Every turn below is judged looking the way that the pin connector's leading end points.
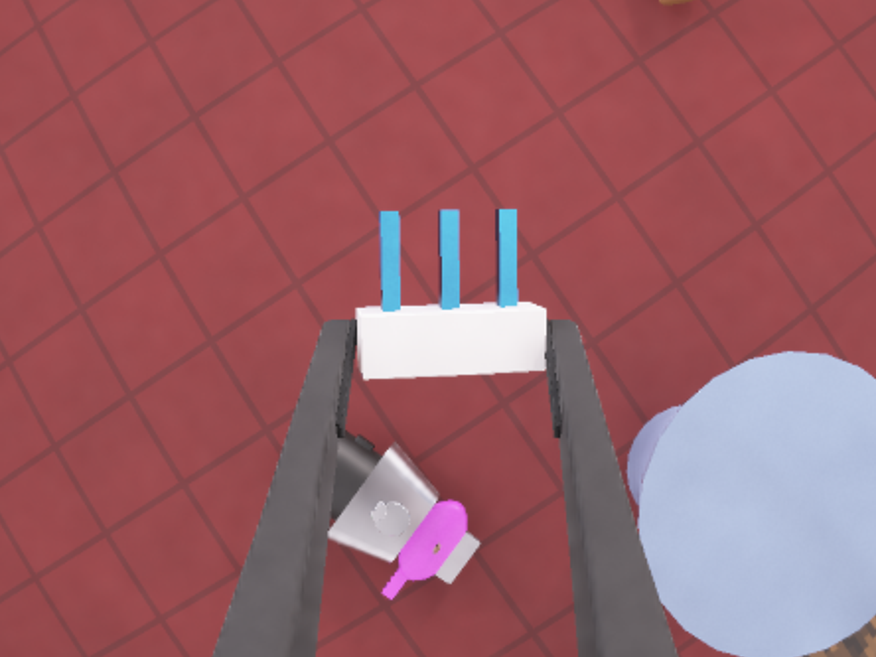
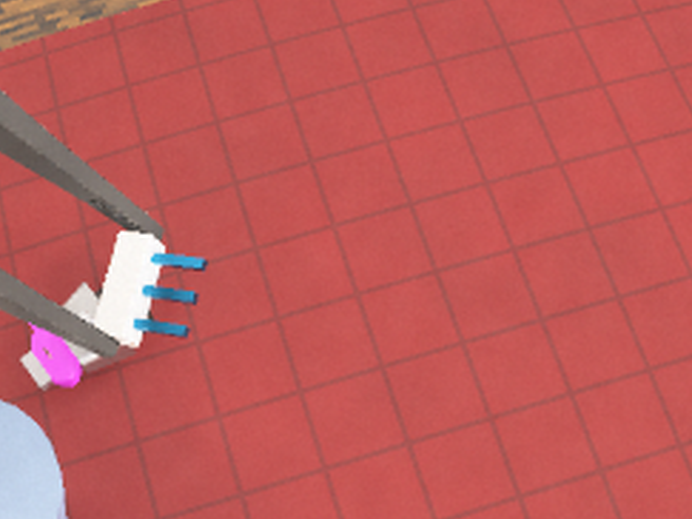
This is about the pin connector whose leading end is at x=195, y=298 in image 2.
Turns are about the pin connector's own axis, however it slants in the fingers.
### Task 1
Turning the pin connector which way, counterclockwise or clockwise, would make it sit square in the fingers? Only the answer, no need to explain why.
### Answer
Counterclockwise
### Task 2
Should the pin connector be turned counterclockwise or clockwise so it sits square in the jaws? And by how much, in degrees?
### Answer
11 deg counterclockwise
